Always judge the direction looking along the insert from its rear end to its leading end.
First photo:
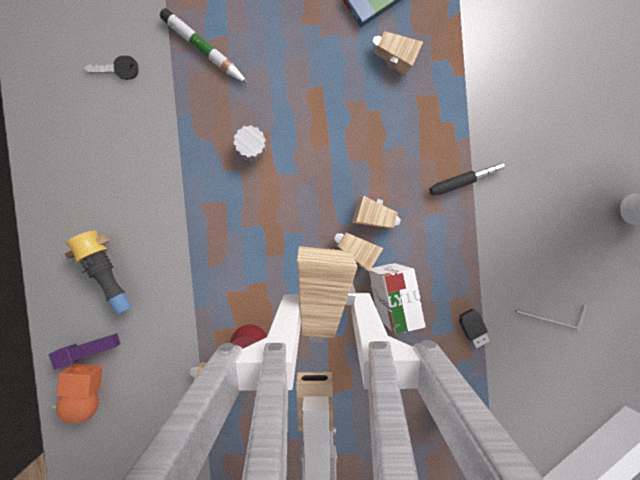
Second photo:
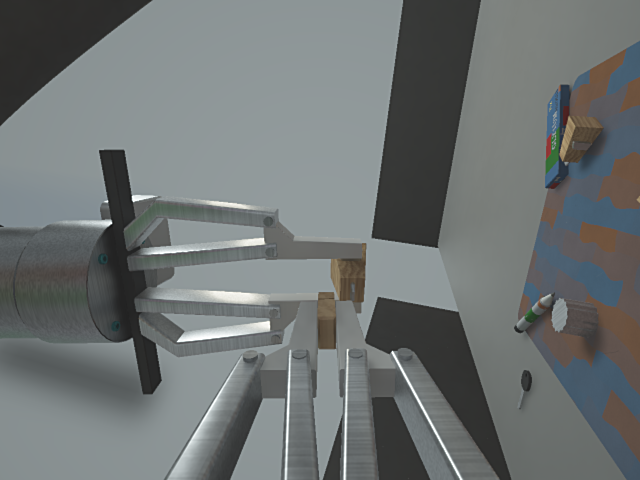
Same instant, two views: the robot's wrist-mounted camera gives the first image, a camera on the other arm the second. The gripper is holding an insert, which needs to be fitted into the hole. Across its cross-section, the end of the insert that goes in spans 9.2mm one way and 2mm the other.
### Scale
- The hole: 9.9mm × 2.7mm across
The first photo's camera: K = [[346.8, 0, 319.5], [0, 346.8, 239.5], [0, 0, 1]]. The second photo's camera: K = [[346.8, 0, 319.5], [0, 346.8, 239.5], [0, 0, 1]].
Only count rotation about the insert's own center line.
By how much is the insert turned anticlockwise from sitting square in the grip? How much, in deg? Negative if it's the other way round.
2
